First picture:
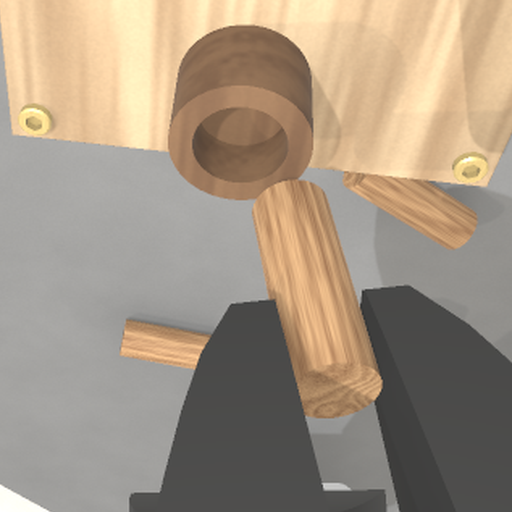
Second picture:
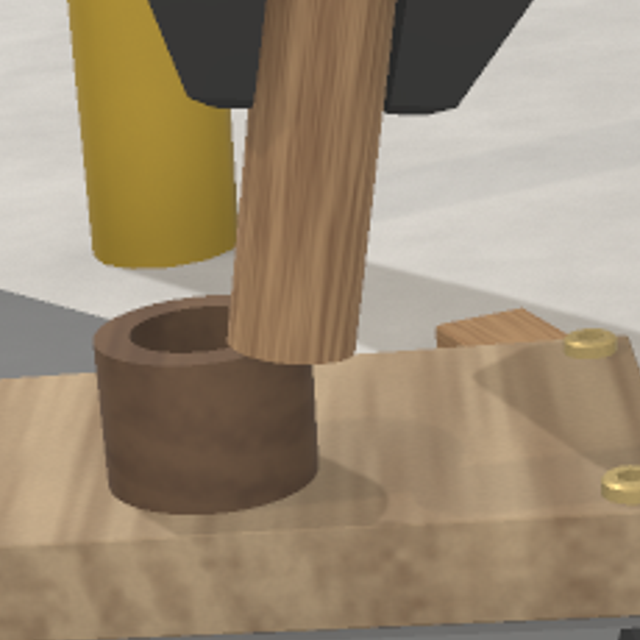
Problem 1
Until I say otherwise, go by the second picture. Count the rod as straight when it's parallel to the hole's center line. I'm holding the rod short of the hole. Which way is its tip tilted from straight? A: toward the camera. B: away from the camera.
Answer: A

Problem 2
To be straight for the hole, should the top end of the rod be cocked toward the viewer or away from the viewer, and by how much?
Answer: Toward the viewer, 2°

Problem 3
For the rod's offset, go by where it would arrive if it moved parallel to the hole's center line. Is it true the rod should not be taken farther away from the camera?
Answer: No

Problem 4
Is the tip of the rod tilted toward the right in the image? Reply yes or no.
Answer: no

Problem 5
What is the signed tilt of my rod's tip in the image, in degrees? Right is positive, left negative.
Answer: -9°

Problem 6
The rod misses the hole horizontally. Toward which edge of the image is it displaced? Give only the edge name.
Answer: right

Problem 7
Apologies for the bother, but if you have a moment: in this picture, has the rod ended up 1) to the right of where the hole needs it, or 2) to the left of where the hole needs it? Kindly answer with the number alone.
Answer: 1
